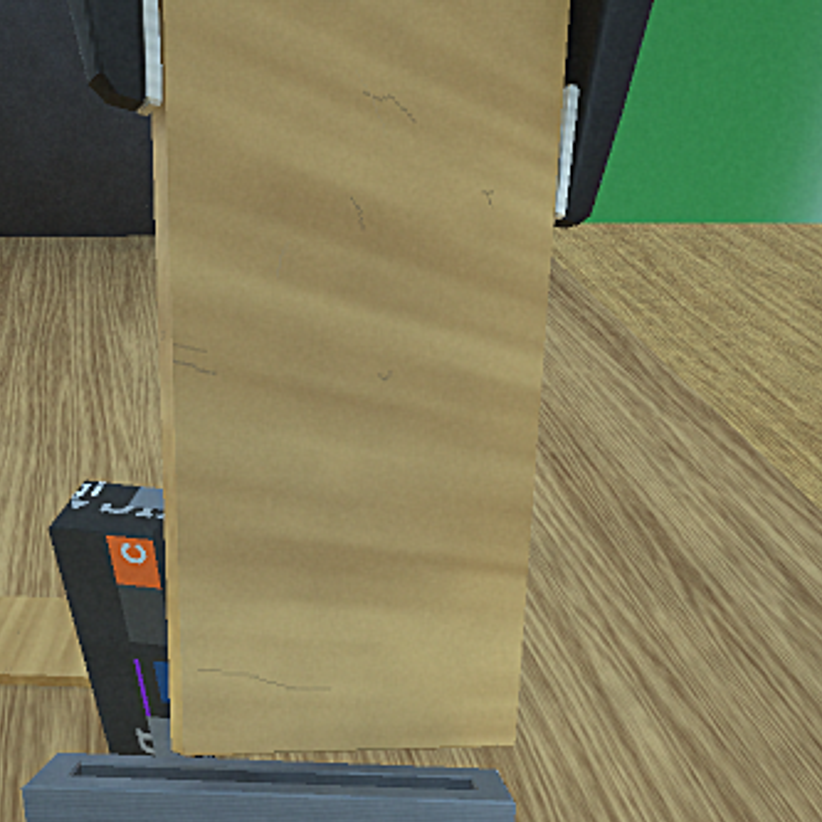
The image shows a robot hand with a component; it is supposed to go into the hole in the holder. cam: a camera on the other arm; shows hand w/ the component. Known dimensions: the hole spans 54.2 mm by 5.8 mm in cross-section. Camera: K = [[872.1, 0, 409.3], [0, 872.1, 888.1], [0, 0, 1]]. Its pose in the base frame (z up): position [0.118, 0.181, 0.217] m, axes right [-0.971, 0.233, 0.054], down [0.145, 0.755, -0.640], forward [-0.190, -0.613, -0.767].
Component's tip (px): (359, 748)
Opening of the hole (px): (279, 776)
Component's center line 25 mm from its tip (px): (364, 563)
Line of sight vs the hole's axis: 72°
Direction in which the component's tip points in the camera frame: [-0.04, 0.96, 0.27]
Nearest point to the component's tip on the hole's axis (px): (279, 757)
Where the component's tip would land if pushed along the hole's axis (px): (359, 766)
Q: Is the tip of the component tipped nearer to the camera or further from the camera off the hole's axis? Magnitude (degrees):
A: 9° nearer
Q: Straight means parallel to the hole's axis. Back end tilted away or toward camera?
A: away
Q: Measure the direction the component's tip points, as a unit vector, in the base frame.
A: [0.13, 0.55, -0.82]
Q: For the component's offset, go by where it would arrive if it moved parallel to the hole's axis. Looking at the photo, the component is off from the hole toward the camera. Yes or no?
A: No
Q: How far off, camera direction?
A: 5.8 mm too far from the camera.
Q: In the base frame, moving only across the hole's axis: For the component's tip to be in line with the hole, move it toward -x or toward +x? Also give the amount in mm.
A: 11.9 mm +x
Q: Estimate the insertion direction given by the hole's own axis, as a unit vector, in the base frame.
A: [0.11, 0.41, -0.90]
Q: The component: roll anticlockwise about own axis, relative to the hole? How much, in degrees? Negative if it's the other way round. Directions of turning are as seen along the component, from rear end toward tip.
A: 28
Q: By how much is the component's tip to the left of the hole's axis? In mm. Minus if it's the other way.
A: -11.2
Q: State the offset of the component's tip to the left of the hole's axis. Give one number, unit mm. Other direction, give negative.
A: -11.2
